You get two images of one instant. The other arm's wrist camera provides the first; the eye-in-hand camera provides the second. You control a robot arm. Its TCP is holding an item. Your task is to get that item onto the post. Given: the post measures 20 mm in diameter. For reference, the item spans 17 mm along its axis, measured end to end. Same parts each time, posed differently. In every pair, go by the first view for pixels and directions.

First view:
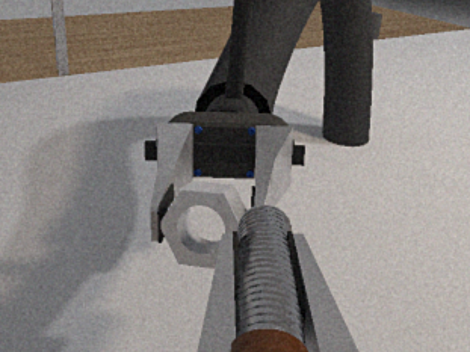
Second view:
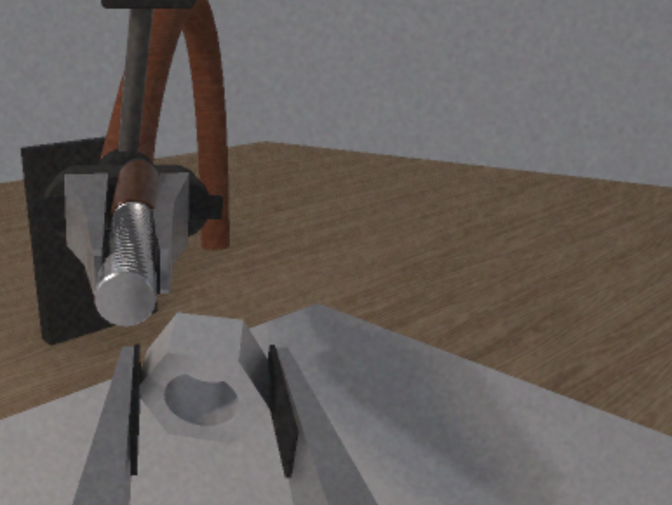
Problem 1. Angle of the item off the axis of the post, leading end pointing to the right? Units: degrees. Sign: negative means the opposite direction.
-11.4

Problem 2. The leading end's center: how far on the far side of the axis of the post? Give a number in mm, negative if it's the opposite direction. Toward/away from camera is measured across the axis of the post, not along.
13

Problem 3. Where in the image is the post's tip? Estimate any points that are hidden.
[264, 227]

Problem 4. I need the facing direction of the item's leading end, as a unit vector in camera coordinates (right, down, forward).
[-0.24, 0.15, -0.96]

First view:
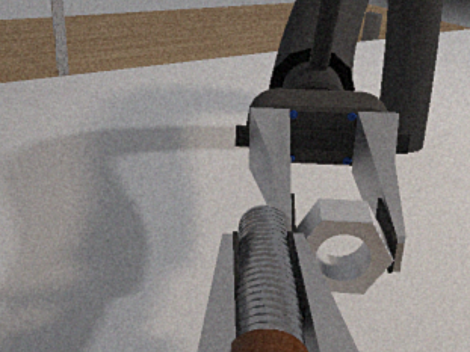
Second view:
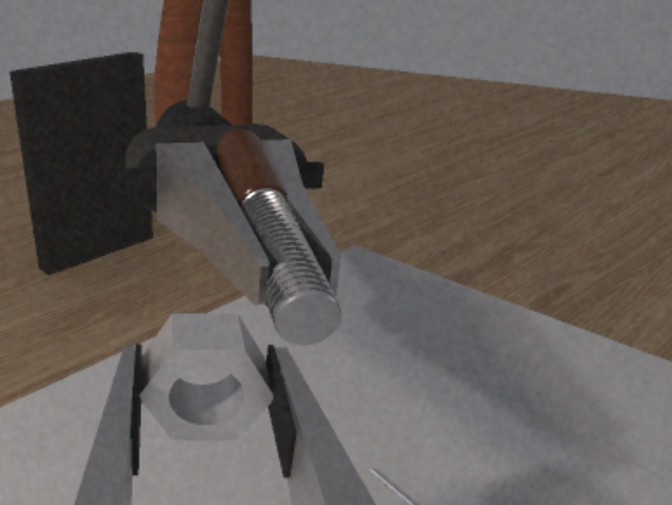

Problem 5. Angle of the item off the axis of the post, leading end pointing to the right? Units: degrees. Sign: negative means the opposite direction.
-2.7

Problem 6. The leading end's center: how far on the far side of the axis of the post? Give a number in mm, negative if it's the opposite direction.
18

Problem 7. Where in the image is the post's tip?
[264, 227]

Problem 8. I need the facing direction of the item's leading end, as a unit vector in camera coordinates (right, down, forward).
[-0.10, 0.38, -0.92]

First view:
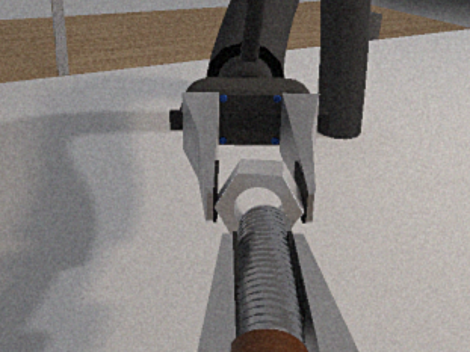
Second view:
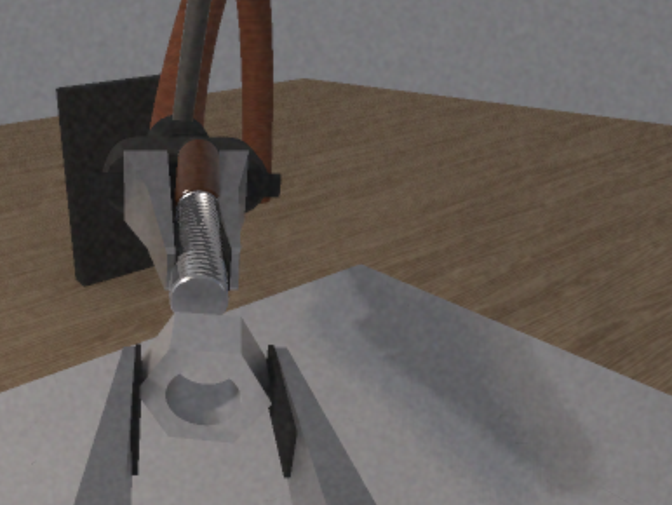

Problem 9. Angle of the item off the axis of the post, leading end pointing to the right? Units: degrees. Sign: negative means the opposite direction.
-3.3

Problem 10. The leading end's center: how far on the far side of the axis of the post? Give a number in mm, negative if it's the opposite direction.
4

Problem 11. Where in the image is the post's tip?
[264, 227]

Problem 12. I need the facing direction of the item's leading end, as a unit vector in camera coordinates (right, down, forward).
[-0.12, 0.33, -0.94]

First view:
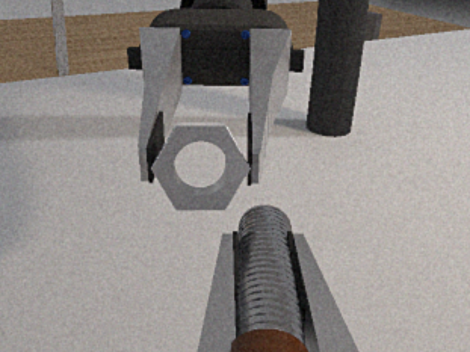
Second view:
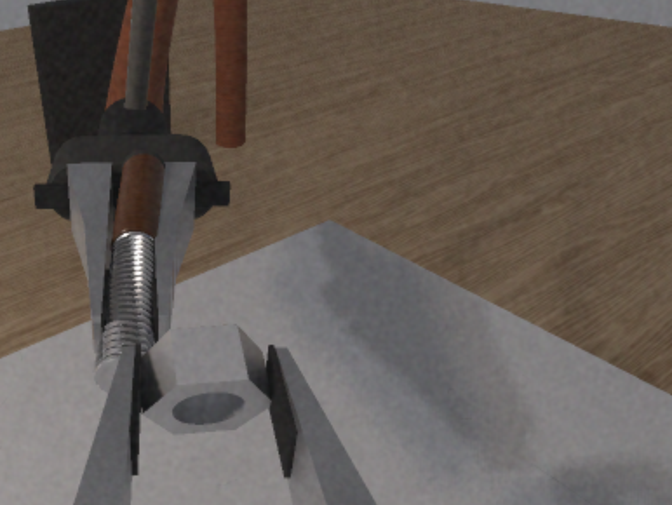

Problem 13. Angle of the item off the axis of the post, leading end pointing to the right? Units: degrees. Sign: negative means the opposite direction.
6.2

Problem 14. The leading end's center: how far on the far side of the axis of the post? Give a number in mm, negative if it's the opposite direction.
-18

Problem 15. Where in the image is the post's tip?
[264, 227]

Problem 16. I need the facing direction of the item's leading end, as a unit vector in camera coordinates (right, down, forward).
[0.07, 0.12, -0.99]

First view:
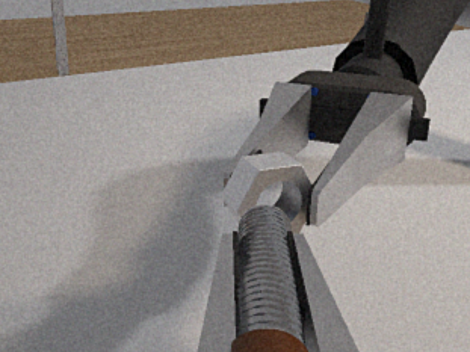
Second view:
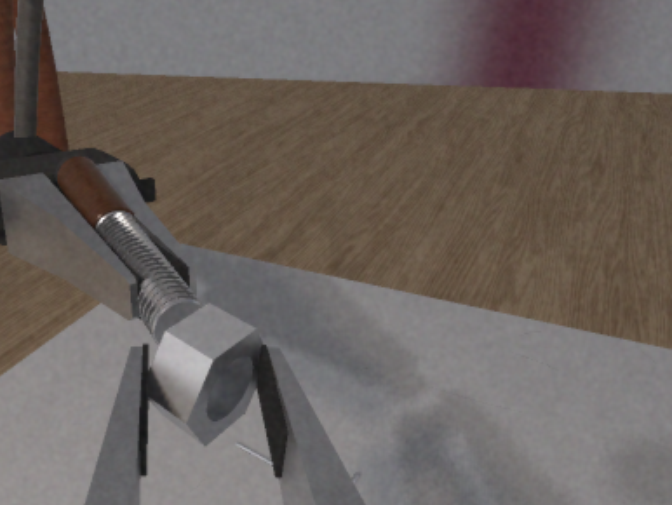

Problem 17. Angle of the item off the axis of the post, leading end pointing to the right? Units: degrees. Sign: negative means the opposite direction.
25.1

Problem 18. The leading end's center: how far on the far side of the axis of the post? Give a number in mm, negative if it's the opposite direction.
-1

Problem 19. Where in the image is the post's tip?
[264, 227]

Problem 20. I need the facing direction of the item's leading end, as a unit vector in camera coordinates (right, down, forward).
[0.36, 0.30, -0.88]

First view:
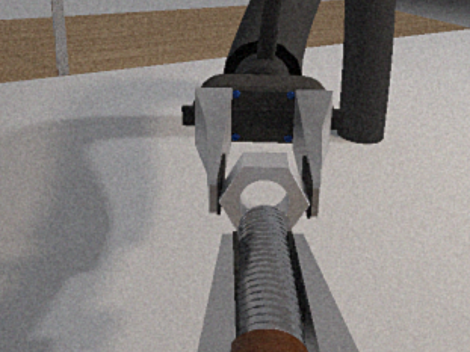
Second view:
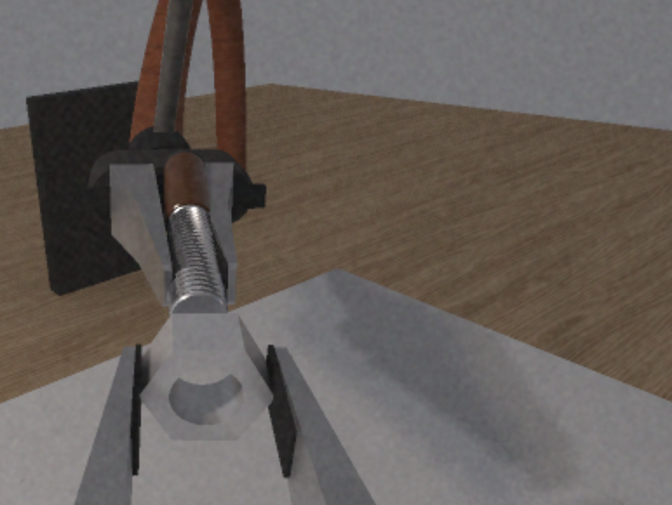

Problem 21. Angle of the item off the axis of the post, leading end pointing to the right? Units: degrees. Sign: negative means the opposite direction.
0.0

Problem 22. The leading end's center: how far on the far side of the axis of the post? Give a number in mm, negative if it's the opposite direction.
0

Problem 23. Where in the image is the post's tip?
[264, 227]

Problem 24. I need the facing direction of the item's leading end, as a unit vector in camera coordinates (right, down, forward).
[-0.06, 0.34, -0.94]
